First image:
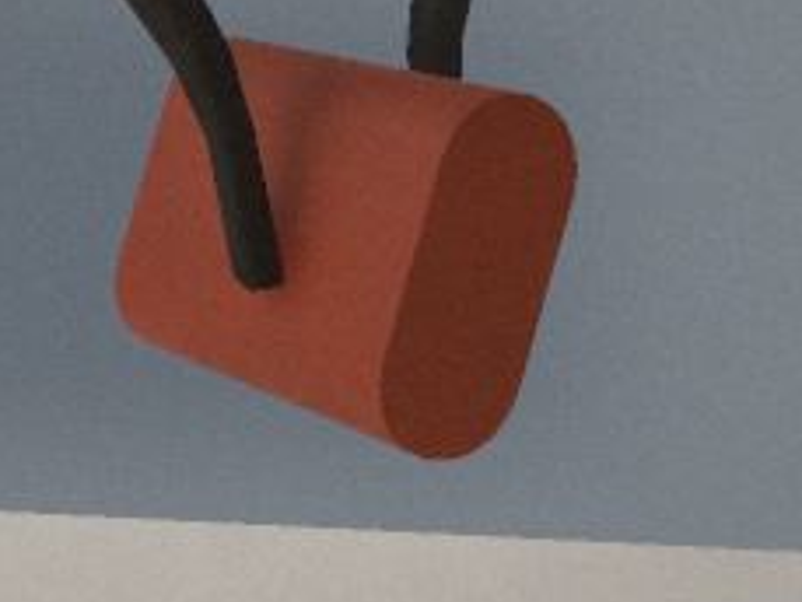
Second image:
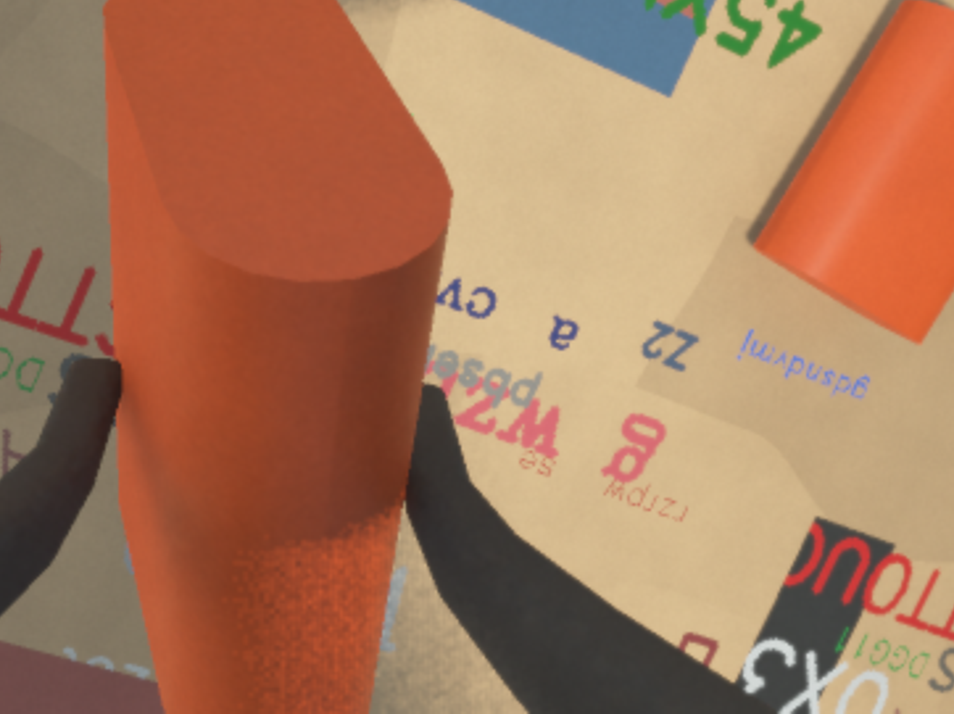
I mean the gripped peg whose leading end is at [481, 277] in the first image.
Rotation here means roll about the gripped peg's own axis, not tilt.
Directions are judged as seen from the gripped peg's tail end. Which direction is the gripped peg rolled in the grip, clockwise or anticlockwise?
anticlockwise
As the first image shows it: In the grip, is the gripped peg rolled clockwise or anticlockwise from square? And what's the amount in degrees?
18° clockwise
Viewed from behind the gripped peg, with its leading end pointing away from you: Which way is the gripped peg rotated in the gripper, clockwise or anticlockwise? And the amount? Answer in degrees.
18° anticlockwise
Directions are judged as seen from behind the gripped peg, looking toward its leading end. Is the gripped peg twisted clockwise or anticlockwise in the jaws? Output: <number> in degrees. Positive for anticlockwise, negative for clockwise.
18
